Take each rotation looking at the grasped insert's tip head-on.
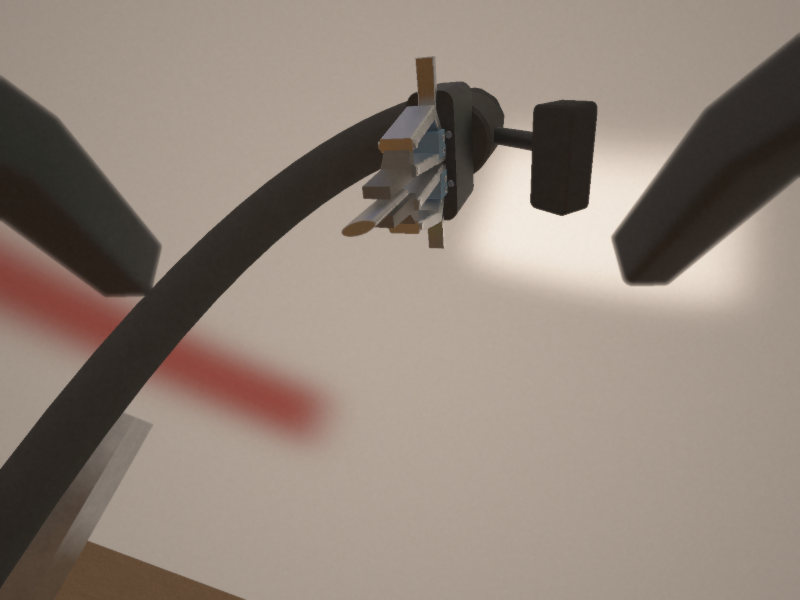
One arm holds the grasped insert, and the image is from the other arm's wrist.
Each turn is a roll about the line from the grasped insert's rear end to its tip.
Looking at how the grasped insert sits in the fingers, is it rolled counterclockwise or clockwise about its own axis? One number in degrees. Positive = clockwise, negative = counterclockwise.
-18.2
